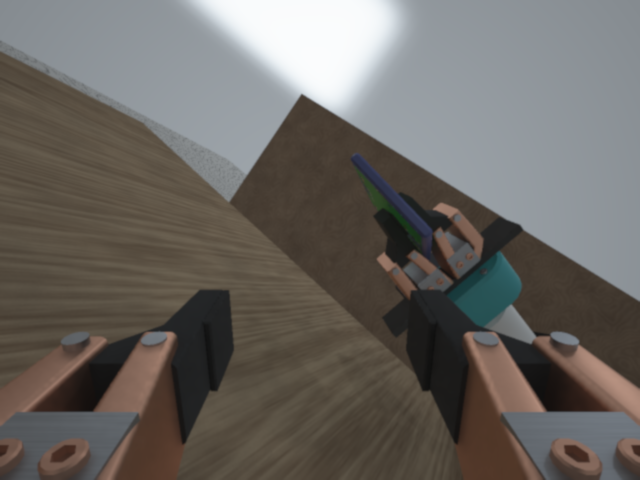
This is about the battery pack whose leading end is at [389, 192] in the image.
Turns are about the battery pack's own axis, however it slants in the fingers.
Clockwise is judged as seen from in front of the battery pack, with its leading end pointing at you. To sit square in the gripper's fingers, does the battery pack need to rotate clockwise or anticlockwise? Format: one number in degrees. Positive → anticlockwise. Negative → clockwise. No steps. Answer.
2

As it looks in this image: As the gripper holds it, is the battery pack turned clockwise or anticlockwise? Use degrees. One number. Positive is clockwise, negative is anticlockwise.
2
